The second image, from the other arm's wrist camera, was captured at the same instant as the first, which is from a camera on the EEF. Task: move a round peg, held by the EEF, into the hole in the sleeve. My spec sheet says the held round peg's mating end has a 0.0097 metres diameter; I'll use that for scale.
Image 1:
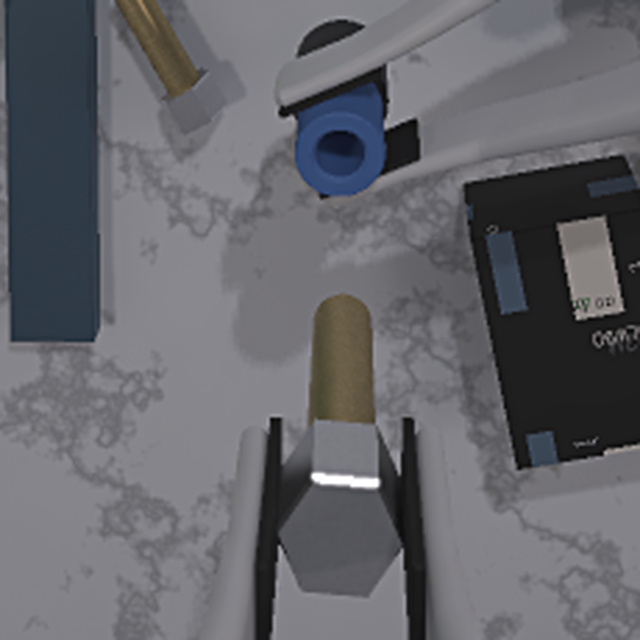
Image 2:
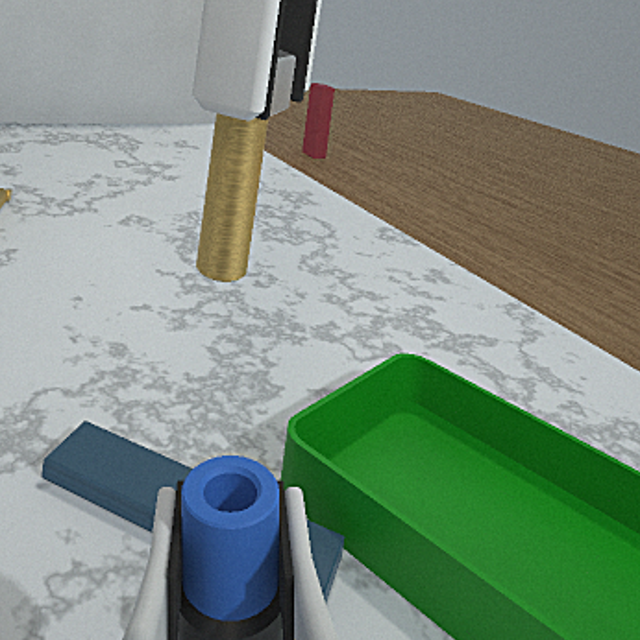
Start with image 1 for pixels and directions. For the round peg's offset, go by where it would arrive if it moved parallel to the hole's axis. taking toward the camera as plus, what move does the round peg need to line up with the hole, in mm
+1.6 mm

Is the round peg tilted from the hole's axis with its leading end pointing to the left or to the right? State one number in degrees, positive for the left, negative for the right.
0

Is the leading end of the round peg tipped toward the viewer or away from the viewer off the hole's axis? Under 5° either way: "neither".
away

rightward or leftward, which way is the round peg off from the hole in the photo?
rightward

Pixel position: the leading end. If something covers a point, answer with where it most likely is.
(342, 322)

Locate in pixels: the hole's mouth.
(339, 156)

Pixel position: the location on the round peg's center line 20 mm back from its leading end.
(341, 409)

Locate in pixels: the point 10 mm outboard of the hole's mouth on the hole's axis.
(339, 187)

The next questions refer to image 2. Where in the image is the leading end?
(221, 269)

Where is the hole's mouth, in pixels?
(230, 487)

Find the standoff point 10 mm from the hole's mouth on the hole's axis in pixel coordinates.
(230, 436)

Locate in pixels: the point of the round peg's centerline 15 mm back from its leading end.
(231, 193)

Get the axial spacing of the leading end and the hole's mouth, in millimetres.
41.9 mm

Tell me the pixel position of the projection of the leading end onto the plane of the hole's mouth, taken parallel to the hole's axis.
(221, 487)

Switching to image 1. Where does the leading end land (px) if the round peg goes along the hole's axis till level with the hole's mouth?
(343, 163)

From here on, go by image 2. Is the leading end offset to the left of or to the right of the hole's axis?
left

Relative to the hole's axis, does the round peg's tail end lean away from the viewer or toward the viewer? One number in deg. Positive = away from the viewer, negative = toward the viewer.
-3

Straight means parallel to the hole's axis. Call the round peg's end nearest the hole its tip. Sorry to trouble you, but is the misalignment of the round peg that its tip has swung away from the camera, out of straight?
Yes
